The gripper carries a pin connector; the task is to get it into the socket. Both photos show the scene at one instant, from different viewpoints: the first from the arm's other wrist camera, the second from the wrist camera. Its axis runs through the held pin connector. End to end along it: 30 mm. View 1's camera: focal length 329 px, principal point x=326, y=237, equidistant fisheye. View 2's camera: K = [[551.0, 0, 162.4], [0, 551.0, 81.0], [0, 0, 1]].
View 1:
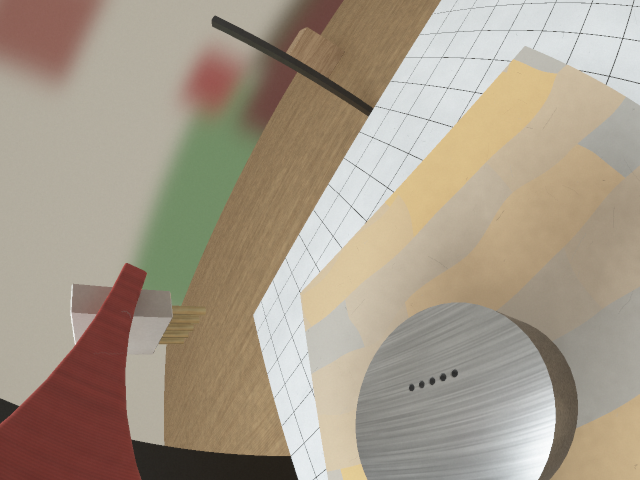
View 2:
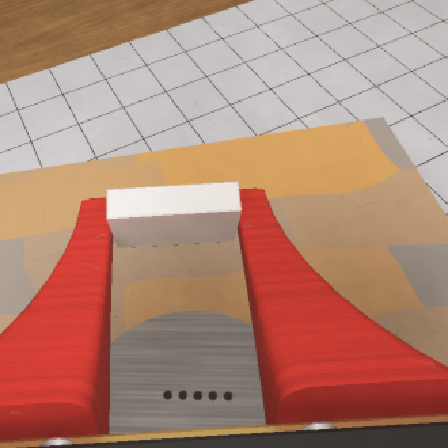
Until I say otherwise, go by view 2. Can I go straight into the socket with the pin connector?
Not yet. Swing the pin connector's rear end 16° away from the viewer, pivoting on its leading end. Roll it 4° clockwise, as seen from its rear end. Shift the pin connector 5.6 mm to the right and 6.4 mm toward the viewer. Then slide it straight in.
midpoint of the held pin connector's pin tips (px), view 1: x=192, y=327
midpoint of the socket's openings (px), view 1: x=431, y=381
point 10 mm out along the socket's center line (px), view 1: x=414, y=380
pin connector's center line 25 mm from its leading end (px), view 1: x=93, y=324
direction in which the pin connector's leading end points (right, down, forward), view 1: [0.76, 0.11, 0.64]
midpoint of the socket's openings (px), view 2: x=197, y=395
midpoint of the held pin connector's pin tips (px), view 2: x=175, y=241
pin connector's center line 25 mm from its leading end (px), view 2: x=173, y=207
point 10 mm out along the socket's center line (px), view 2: x=197, y=384
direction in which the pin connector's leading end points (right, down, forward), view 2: [0.04, 0.53, 0.85]
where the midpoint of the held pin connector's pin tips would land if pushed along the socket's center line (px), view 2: x=181, y=375
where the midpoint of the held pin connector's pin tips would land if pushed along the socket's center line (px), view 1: x=417, y=369

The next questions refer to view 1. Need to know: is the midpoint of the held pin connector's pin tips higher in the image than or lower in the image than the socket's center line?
higher

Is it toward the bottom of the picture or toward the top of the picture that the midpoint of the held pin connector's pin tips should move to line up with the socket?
down
